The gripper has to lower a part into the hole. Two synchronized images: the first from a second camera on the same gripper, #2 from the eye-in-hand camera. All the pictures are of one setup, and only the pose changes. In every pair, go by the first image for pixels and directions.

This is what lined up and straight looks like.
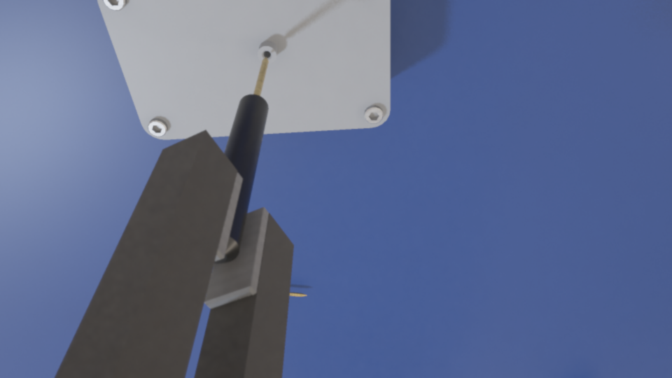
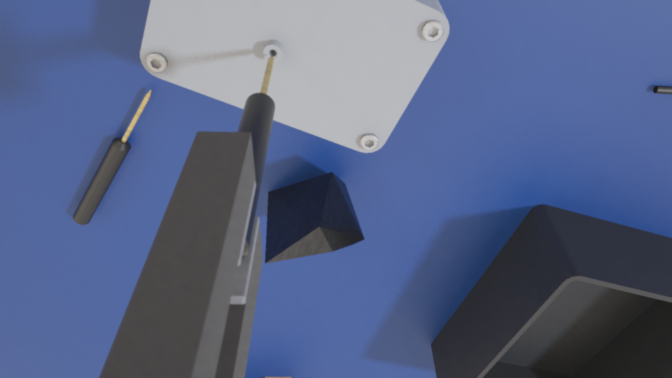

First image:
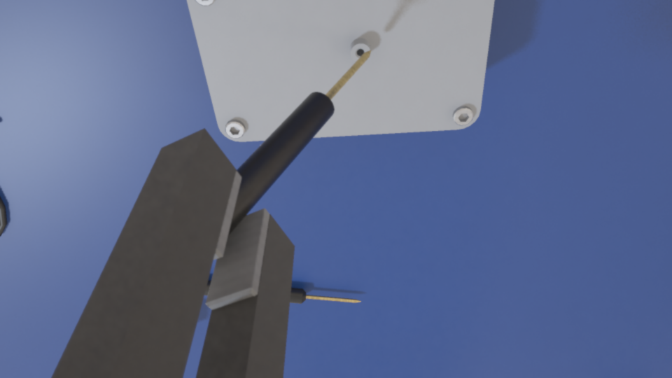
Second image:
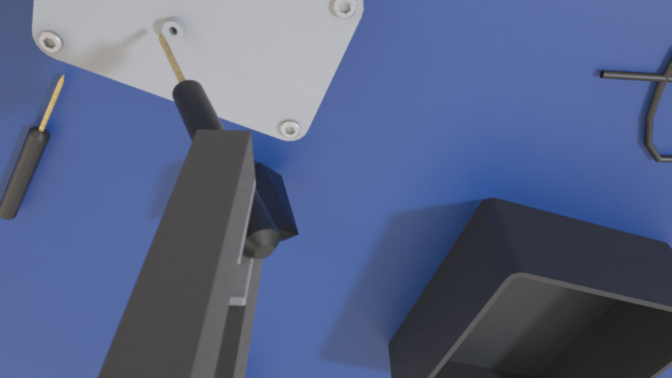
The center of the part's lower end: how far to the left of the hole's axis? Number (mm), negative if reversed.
-2.9

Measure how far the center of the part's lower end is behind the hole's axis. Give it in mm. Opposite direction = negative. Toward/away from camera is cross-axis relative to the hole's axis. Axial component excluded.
-1.1

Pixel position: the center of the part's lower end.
(370, 50)

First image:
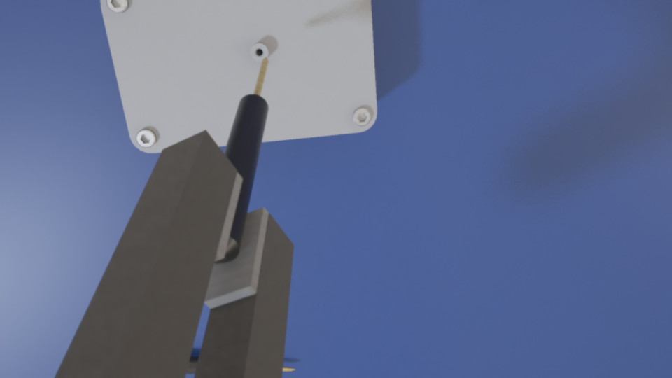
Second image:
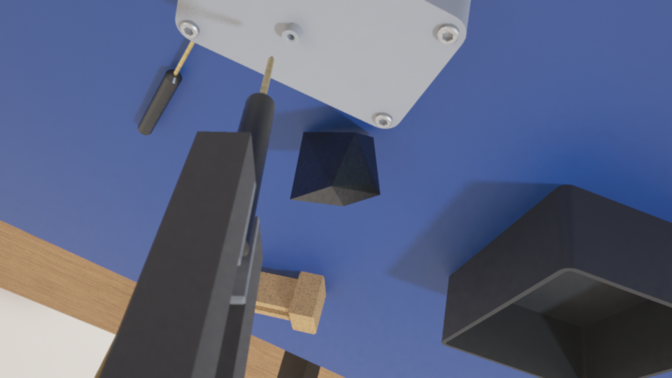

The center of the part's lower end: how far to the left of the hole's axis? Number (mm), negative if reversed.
-2.7

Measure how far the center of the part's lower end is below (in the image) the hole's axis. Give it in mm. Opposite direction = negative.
0.6

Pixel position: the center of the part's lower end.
(266, 57)

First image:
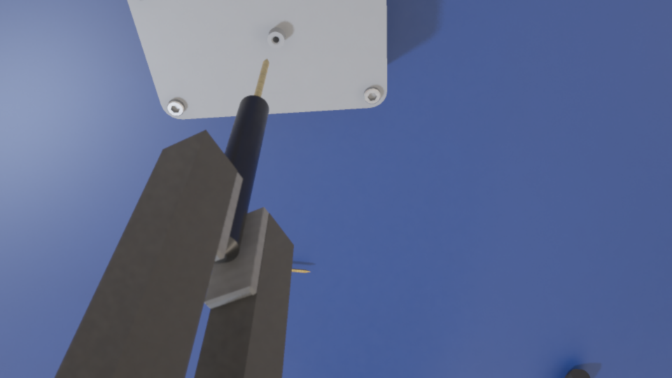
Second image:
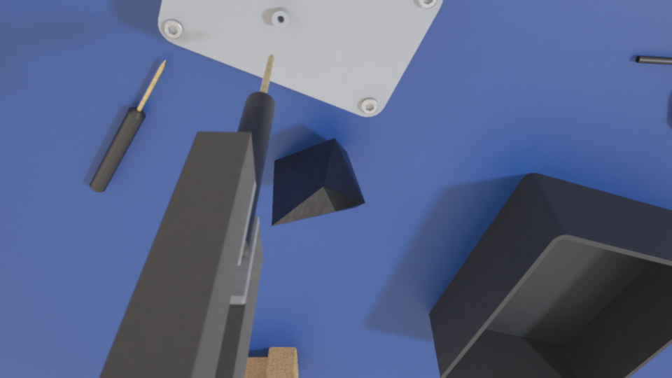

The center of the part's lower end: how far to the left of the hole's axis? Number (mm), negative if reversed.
1.3

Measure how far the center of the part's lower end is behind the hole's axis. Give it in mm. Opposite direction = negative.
-2.5

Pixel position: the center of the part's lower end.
(267, 58)

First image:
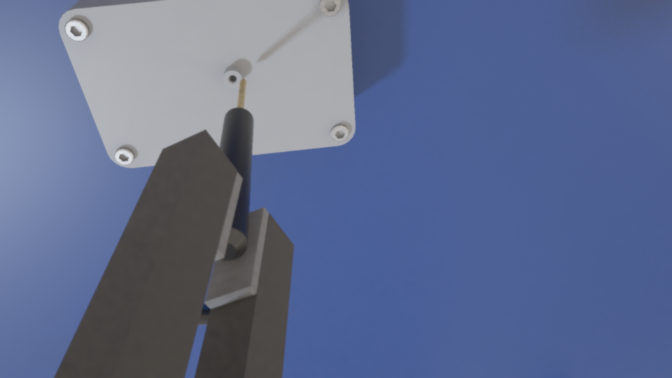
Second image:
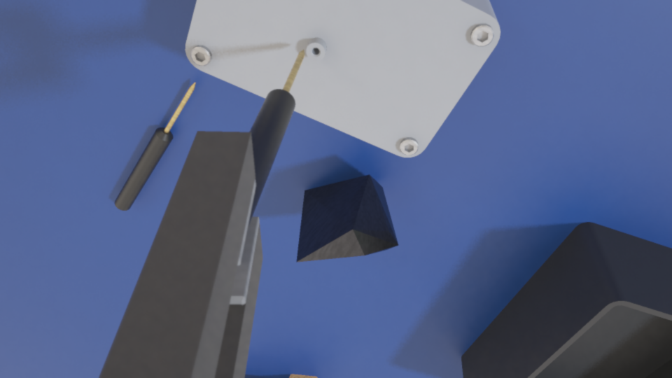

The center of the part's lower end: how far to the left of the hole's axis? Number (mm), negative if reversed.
-3.1

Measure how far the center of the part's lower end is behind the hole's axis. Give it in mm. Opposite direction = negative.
-1.5

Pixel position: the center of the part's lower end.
(243, 78)
